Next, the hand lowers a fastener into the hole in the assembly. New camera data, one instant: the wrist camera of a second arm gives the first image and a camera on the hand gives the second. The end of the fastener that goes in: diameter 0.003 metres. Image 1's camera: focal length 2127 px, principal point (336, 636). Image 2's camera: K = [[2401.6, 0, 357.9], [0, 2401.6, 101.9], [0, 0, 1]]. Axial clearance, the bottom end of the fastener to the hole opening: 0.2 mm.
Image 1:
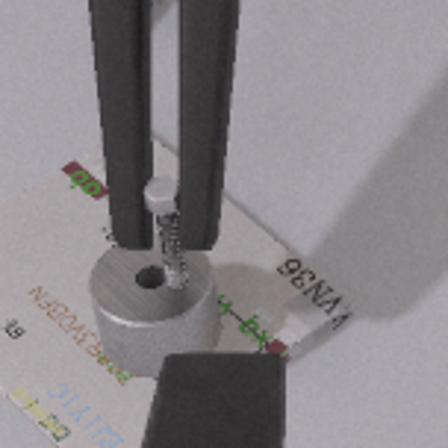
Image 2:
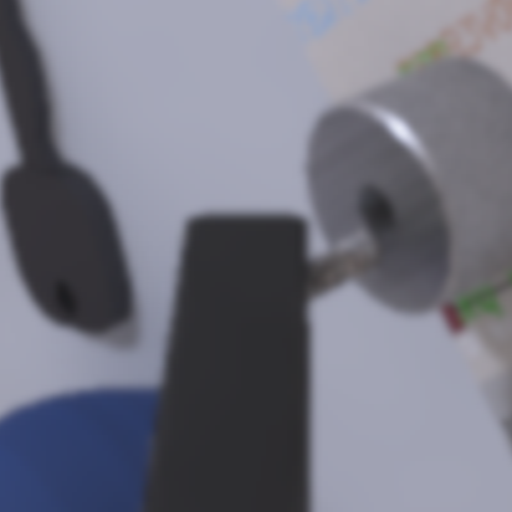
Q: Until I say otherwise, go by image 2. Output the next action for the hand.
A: Swing the fastener's back end 3 degrees away from the camera, pivoting on its tip. Shift the fastener 2.5 mm up in the image and 3.2 mm towards the camera. Then guide it straight in.
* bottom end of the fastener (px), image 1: (178, 280)
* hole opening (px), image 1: (150, 277)
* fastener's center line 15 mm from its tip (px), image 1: (163, 199)
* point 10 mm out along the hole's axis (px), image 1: (141, 226)
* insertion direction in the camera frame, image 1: [0.06, 0.55, 0.83]
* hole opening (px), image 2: (376, 210)
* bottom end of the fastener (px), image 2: (367, 250)
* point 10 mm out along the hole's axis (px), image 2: (276, 258)
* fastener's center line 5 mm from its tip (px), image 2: (320, 274)
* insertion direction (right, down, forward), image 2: [0.75, -0.33, 0.57]
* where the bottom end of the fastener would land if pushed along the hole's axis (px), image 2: (369, 249)
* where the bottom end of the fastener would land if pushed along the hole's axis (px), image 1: (178, 281)
